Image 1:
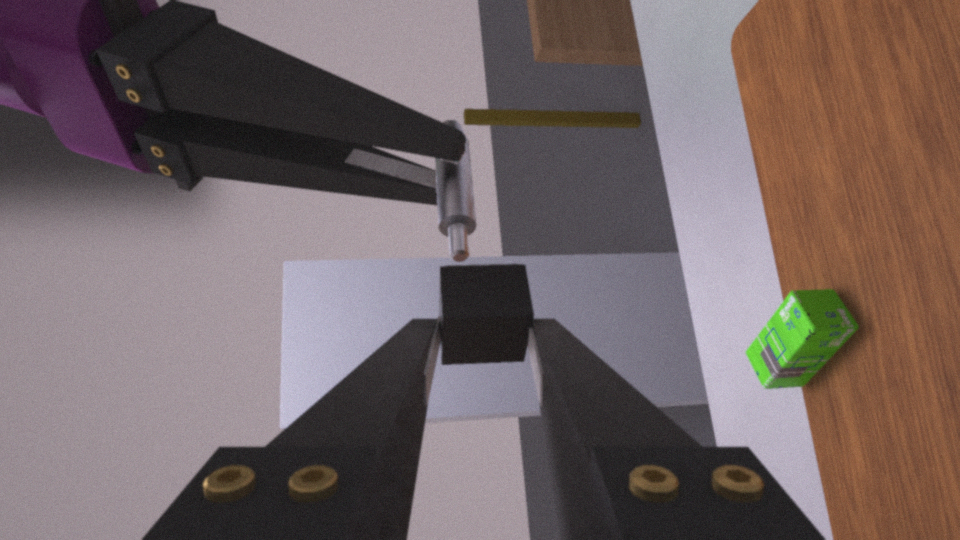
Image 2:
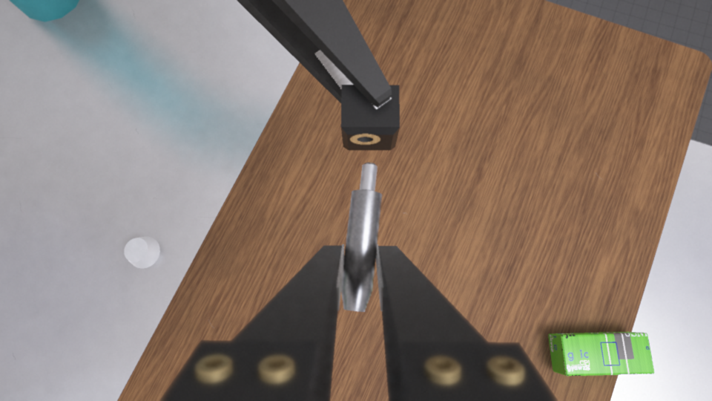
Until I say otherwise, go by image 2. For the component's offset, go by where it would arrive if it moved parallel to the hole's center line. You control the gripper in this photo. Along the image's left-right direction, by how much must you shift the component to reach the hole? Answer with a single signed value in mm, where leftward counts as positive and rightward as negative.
+1.8 mm

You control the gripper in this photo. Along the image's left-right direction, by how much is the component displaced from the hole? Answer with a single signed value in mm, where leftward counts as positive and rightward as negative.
-1.8 mm

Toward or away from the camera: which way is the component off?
Toward the camera

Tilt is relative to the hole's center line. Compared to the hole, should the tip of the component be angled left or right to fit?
Left.

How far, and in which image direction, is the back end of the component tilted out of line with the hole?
6° to the left
